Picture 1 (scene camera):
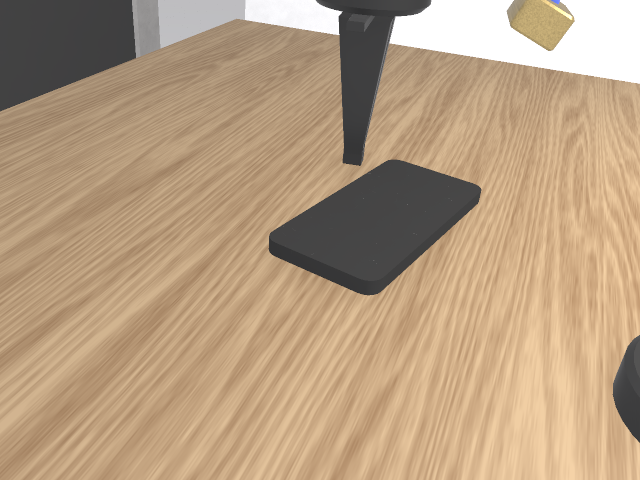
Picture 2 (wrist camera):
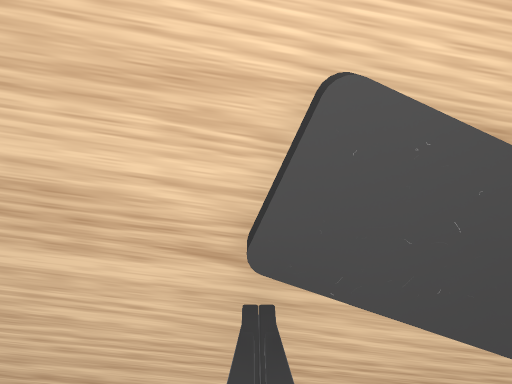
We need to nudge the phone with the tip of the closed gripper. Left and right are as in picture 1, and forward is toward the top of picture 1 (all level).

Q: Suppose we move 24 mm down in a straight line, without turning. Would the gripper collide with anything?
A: Yes.
